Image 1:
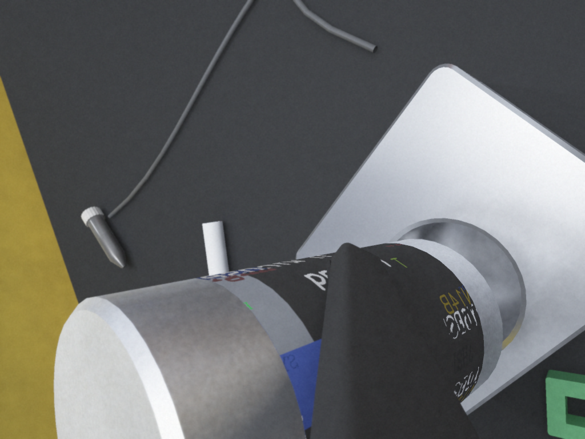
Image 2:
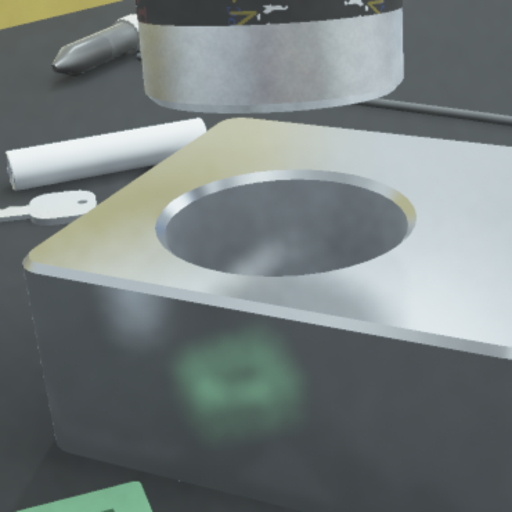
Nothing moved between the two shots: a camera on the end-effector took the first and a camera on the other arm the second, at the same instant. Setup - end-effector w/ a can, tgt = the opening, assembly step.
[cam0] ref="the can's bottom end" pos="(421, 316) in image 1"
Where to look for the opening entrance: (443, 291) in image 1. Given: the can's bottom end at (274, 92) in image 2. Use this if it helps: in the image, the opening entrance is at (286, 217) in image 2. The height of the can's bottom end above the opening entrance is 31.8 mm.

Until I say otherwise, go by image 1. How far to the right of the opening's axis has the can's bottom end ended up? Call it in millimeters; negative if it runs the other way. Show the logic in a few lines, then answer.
Leading end at (421, 316), opening at (443, 291)
Gap along the axis ≈ 31.8 mm
Pushed straight in, it lands at (447, 295)
Its miss has a component of 5.0 px to the right
Scale that way ≈ 2.42 px/mm
Offset = 5.0 / 2.42 = 2.1 mm
So: 2.1
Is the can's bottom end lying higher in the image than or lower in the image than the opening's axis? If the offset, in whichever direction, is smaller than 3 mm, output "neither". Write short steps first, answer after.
Leading end at (421, 316), opening at (443, 291)
Gap along the axis ≈ 31.8 mm
Pushed straight in, it lands at (447, 295)
Its miss has a component of 3.4 px toward the bottom of the picture
Scale that way ≈ 2.27 px/mm
Offset = 3.4 / 2.27 = 1.5 mm
So: neither
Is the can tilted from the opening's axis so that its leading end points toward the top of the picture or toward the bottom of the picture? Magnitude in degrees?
down, 2 deg
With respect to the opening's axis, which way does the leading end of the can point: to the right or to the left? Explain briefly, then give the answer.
Leading end at (421, 316)
50 mm back along its center line: (335, 355)
If it were straight, that would be at (357, 368)
The difference has a component of 24.6 px to the left
At about 3.3 px/mm, that's 24.6 / 3.3 = 7.5 mm
Its back end leans asin(7.5 / 50) = 9° that way, so its leading end points to the right
So: right
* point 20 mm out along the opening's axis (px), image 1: (427, 303)
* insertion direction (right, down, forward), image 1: [0.60, -0.11, 0.79]
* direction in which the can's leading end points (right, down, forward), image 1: [0.71, -0.07, 0.70]
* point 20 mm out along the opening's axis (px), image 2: (281, 138)
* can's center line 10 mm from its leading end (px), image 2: (272, 46)
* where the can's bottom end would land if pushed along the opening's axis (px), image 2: (281, 221)
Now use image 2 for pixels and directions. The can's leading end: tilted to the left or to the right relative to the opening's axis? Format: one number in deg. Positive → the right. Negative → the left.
0
